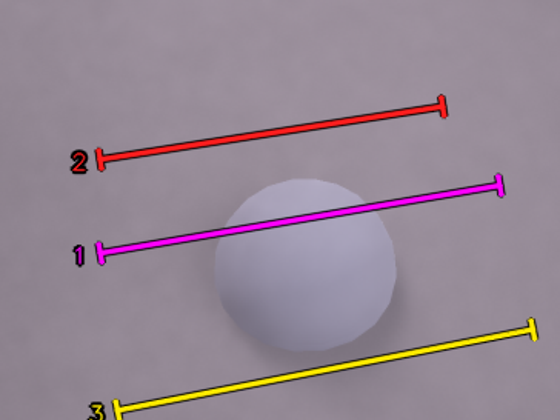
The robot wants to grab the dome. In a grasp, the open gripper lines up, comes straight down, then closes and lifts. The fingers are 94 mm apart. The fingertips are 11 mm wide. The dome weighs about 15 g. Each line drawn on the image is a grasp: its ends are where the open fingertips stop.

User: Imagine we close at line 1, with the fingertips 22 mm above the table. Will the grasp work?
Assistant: No
